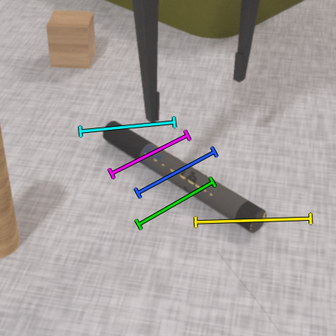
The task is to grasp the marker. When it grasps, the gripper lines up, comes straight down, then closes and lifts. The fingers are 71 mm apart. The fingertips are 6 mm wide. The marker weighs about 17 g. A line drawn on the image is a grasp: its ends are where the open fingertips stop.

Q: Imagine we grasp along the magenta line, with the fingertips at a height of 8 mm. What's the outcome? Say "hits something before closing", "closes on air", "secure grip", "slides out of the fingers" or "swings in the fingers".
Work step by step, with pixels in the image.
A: Open fingertips: (111, 173) and (187, 135)
Way in: clear.
The fingers overlap it by 8 mm from their tips.
Width at the pads: 15 mm
Once gripped, the pads press on it about 5° from head-on.
Weight: about 17 g
Center of mass: (177, 171), 29 mm horizontally from the middle of where it's gripped
The pads can hold that.
Answer: secure grip
